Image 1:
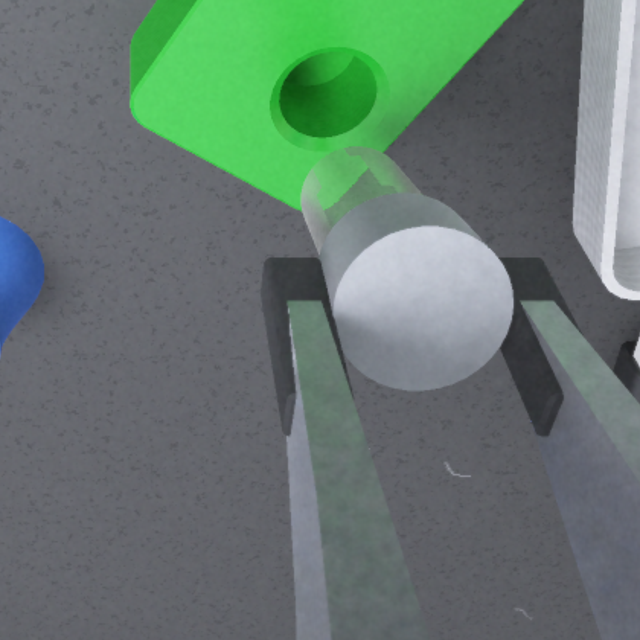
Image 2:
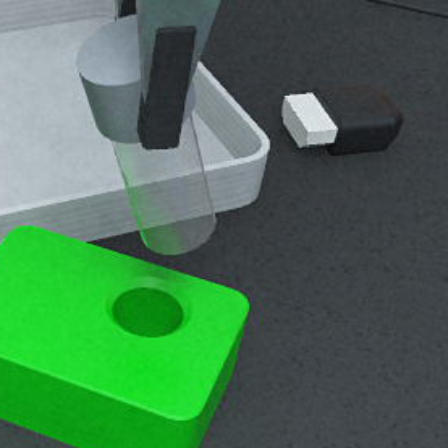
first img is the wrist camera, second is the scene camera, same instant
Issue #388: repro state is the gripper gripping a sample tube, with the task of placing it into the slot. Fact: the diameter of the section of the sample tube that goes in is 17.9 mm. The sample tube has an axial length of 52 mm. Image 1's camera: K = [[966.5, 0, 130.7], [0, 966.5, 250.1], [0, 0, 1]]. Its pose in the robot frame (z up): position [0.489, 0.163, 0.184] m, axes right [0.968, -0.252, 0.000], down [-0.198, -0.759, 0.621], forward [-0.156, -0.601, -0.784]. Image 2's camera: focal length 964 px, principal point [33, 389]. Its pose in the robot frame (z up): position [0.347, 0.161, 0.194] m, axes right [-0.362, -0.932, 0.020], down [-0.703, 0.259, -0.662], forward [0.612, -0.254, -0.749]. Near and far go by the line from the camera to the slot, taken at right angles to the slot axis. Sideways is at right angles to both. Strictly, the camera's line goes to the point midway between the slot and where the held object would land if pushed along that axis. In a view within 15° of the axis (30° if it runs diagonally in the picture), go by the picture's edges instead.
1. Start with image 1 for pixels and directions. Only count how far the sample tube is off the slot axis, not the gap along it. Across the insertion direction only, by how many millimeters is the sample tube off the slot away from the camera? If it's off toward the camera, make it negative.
+5 mm
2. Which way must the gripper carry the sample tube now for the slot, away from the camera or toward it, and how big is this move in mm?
Toward the camera, 5 mm.
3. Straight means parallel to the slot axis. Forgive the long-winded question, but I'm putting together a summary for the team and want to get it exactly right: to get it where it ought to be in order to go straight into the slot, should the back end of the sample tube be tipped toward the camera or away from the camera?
Away
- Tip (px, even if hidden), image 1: [352, 196]
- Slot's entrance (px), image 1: [329, 101]
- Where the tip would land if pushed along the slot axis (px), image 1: [330, 123]
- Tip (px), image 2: [178, 229]
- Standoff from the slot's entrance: 24 mm
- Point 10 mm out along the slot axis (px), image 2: [152, 276]
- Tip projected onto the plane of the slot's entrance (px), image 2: [166, 303]
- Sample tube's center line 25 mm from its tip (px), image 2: [156, 150]
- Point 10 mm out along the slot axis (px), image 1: [338, 129]
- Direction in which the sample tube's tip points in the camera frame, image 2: [0.31, 0.56, 0.77]
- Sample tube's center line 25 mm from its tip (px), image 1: [380, 241]
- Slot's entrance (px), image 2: [148, 306]
